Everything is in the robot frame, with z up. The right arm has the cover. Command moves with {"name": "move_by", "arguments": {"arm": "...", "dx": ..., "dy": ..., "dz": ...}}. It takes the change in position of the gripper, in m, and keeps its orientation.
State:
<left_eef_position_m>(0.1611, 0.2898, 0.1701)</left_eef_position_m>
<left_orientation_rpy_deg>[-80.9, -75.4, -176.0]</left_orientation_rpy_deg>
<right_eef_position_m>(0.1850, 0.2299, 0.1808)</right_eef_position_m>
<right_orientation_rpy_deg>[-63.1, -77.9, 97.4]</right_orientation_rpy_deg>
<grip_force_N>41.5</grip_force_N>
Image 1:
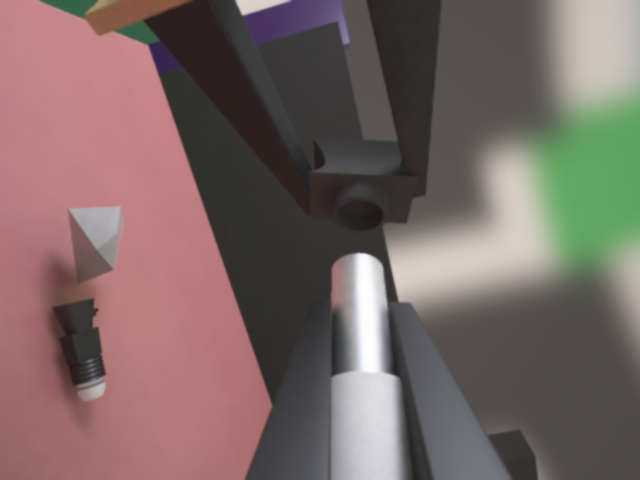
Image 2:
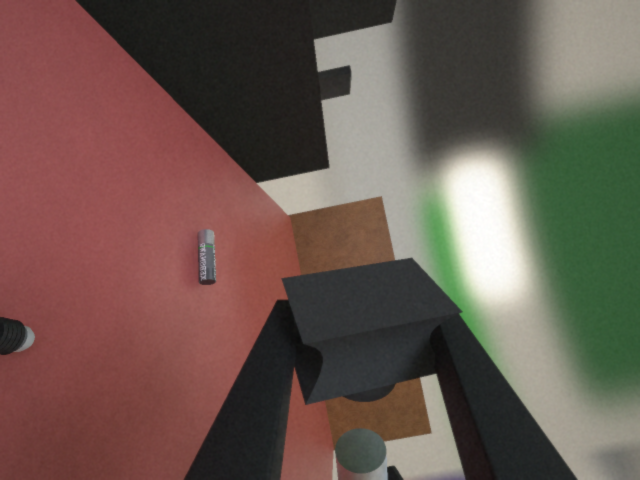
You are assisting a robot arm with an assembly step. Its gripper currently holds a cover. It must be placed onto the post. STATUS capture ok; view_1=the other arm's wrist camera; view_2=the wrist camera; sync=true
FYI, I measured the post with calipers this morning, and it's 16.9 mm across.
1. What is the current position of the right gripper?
(0.1850, 0.2299, 0.1808)
